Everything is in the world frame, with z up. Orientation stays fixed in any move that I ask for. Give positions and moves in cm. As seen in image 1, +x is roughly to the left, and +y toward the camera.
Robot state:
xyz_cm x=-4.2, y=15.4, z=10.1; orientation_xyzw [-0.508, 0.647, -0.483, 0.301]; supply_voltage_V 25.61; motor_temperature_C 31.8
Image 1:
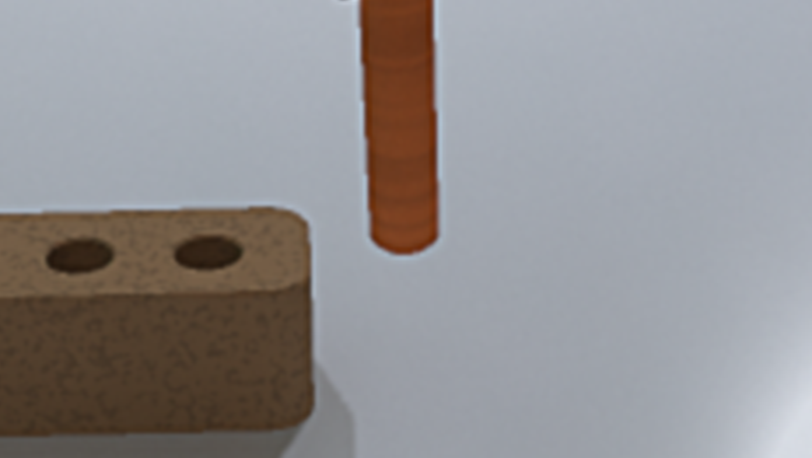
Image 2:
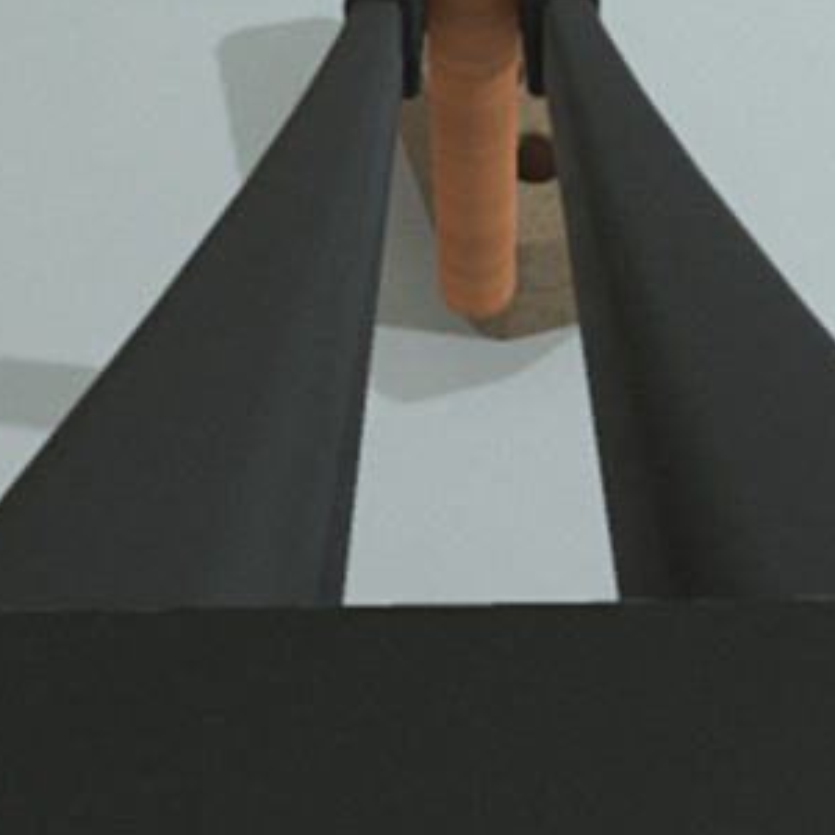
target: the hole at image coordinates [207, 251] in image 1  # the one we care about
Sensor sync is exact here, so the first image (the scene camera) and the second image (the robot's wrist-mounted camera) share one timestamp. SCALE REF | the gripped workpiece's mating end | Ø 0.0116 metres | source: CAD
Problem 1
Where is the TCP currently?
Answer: x=-4.2, y=15.4, z=10.1
